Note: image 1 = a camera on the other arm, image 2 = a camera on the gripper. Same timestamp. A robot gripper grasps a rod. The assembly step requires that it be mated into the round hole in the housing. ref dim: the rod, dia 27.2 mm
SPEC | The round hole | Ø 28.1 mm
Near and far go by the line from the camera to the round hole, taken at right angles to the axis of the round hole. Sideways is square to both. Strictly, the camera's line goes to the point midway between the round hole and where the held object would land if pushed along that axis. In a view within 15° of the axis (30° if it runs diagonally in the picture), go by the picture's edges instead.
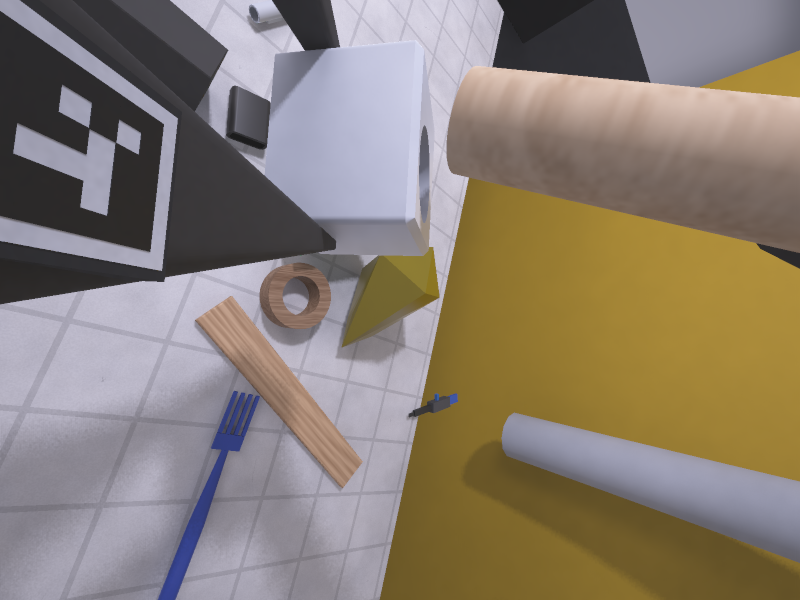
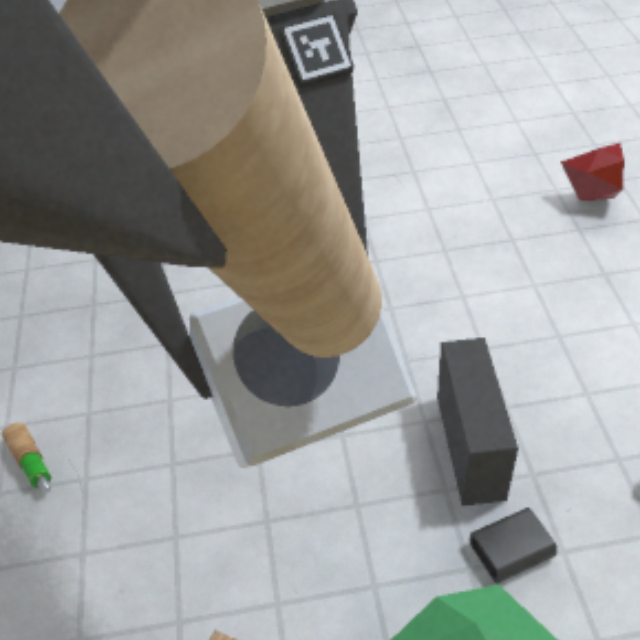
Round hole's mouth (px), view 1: (425, 176)
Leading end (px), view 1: (466, 124)
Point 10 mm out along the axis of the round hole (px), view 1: (458, 175)
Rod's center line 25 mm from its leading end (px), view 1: (558, 139)
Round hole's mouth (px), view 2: (287, 353)
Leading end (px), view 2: (327, 303)
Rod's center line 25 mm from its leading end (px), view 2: (304, 270)
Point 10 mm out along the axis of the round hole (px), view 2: (291, 346)
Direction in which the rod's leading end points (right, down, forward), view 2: [0.17, 0.07, 0.98]
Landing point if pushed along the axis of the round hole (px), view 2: (319, 313)
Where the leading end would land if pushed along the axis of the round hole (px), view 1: (424, 126)
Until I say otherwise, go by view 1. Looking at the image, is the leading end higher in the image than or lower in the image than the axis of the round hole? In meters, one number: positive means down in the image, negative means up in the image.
-0.0138
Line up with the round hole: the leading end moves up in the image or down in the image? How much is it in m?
0.0138 m down
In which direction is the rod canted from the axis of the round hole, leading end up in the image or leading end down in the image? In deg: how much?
12° up
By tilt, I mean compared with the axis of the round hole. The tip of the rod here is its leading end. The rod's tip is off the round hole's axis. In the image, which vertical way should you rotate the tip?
Down
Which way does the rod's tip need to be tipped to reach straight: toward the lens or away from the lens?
Toward the lens, by 18°.
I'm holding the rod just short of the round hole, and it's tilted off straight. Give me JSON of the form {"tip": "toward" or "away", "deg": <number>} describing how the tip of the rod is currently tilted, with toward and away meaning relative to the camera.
{"tip": "away", "deg": 18}
